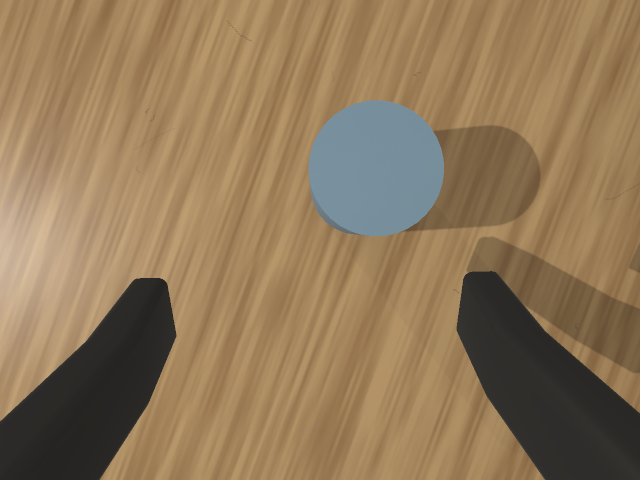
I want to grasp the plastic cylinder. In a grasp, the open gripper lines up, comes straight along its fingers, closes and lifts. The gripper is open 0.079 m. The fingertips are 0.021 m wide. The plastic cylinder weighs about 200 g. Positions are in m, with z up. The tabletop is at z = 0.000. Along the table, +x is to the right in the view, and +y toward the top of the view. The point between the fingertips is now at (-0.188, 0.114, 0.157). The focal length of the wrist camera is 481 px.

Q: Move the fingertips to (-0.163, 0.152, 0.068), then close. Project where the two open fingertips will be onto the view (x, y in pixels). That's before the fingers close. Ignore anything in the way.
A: (284, 194) and (456, 190)

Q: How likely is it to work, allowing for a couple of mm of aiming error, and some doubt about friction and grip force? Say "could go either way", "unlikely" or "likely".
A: likely

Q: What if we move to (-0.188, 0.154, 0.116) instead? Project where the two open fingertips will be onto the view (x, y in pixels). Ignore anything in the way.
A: (205, 180) and (426, 176)

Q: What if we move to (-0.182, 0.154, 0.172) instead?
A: (178, 153) and (506, 147)

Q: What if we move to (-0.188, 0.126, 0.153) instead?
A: (175, 264) and (456, 258)

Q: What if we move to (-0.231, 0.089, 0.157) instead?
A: (14, 402) and (303, 396)
